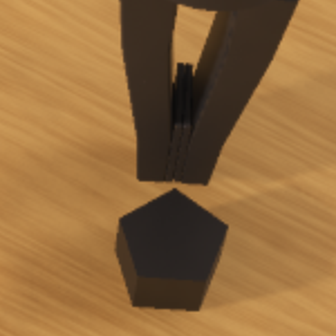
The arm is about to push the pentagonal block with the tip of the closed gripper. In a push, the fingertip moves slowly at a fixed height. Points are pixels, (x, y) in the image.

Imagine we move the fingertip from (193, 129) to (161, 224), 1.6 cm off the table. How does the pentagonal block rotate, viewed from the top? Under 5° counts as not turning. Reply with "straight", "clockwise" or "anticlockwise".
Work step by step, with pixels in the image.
In the image, it goes mostly down.
The center of mass is at (170, 253). Projected to the push's height, it's at (171, 245).
The push's line passes left of the center of mass.
Pushing down, left of the center of mass, turns it counterclockwise.
Answer: anticlockwise
